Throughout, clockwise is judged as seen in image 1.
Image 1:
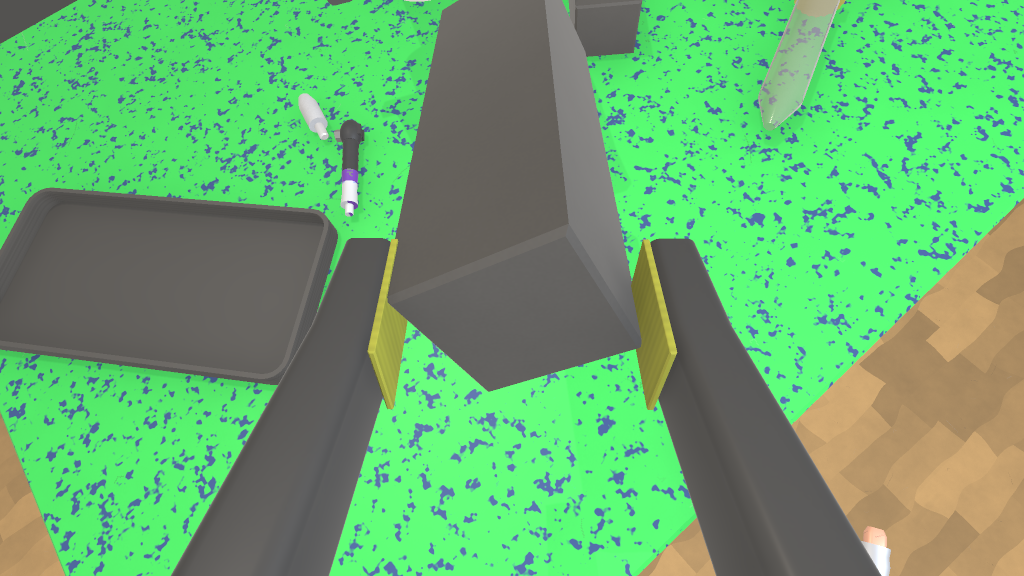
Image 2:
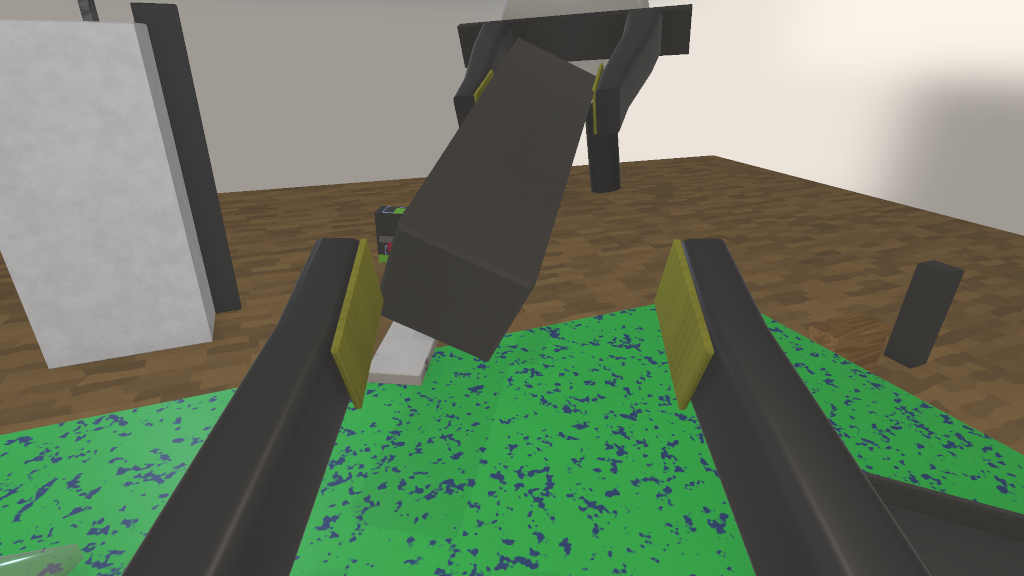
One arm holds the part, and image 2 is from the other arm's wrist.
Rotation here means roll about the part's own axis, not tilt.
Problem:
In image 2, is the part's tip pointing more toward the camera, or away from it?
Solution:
Toward

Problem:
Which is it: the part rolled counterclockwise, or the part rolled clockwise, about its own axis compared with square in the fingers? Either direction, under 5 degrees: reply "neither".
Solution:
Counterclockwise

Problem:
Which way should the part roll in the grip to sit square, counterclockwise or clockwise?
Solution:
Clockwise
